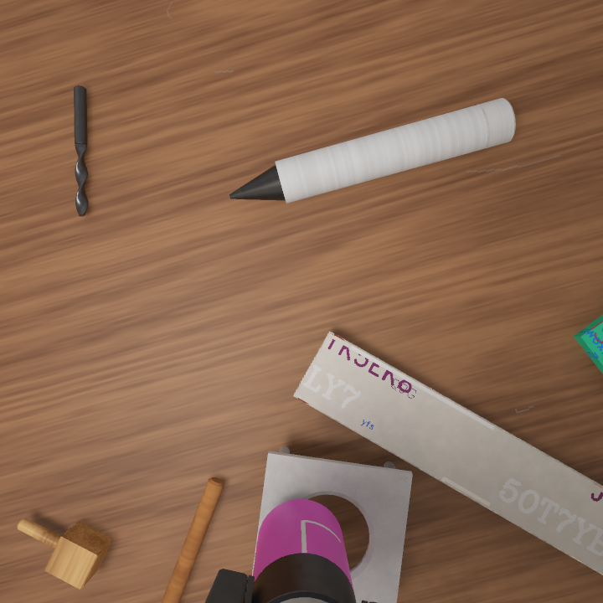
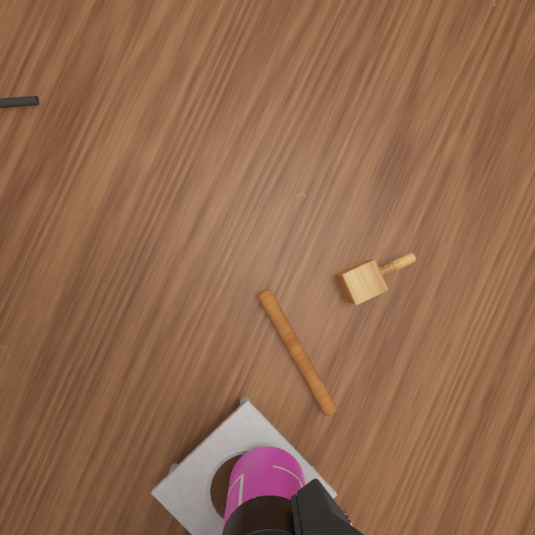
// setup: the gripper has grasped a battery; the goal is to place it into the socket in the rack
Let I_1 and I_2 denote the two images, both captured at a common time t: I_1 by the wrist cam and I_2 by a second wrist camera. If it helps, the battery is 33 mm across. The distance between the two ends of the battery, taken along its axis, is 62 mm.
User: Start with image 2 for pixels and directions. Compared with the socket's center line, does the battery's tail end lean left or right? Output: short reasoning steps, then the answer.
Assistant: Tip at (267, 483)
30 mm back along its center line: (268, 523)
If it were straight, that would be at (274, 522)
The difference has a component of 5.9 px left
At about 2.7 px/mm, that's 5.9 / 2.7 = 2.2 mm
Its tail end leans asin(2.2 / 30) = 4° that way, so its tip points right
=> Left
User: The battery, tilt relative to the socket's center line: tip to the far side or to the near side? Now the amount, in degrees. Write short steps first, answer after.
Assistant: If it were straight, the battery would be seen about 26° from end-on
It's seen about 27° from end-on
Its tail end leans 27 - 26 = 1° to the far side, so its tip points to the near side
=> 1° to the near side
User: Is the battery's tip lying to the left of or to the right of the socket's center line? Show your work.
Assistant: Tip at (267, 483), socket at (247, 492)
Gap along the axis ≈ 6.7 mm
Pushed straight in, it lands at (265, 476)
Its miss has a component of 20.3 px right
Scale that way ≈ 2.22 px/mm
Offset = 20.3 / 2.22 = 9.1 mm
=> Right
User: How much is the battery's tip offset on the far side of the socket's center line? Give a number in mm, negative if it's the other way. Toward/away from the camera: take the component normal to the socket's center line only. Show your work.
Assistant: Image 2: tip at (267, 483), socket at (247, 492)
Image 1: tip at (300, 540), socket at (327, 538)
Let g be the gap along the axis, d the offset away from image 2's camera, and s the offset to the right in image 2
s ≈ 9.1 mm
In image 2 it looks -2.6 mm out along the axis: 0.45 g + 0.89 d - 0.04 s = -2.6
In image 1 it looks 0.8 mm out along the axis: 0.4 g - 0.66 d - 0.64 s = 0.8
Solving: g = 6.8 mm, d = -5.9 mm
=> -5.9
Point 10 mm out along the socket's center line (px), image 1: (327, 550)
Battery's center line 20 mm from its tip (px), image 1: (301, 568)
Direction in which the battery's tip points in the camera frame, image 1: [-0.02, -0.02, 1.00]
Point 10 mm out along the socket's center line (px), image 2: (248, 504)
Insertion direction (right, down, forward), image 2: [-0.09, 0.00, 1.00]
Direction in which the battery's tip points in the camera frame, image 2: [-0.02, -0.02, 1.00]
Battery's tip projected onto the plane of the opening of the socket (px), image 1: (301, 533)
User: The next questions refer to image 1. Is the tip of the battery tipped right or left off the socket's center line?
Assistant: Left
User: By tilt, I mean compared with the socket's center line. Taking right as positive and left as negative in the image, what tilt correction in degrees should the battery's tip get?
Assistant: 3°
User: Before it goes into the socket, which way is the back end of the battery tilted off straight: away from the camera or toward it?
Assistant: The back end is tilted 2° away from the camera.
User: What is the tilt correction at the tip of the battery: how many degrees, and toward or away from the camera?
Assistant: 2° away from the camera
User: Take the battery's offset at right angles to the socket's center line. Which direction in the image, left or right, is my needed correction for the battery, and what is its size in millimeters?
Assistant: Right, 10.8 mm
